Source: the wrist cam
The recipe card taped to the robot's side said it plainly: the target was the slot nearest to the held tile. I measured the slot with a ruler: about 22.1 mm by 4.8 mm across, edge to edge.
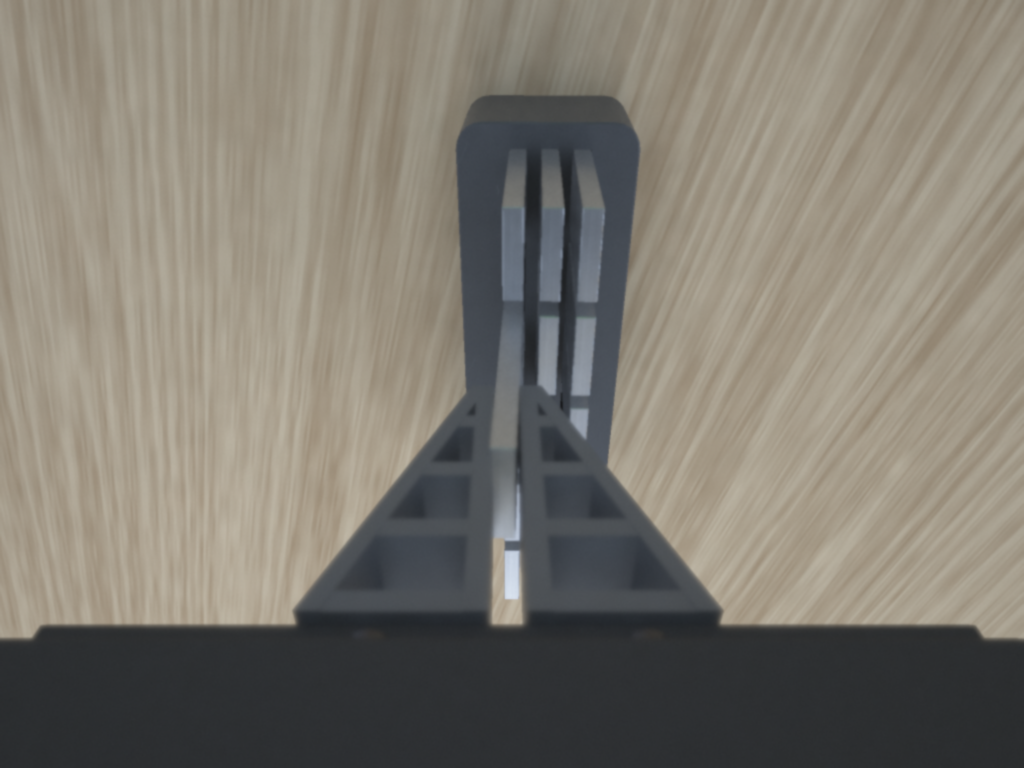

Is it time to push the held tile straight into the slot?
Yes. It's lined up and straight, so push it straight in.
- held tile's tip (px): [515, 307]
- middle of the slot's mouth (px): [517, 277]
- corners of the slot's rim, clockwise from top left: [508, 241], [525, 241], [524, 311], [508, 311]
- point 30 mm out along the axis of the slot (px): [514, 327]
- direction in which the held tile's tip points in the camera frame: [0.04, -0.55, 0.84]
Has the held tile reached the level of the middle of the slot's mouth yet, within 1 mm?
no
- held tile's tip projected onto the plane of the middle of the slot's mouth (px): [517, 277]
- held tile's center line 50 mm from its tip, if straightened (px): [508, 418]
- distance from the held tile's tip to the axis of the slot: 0 mm
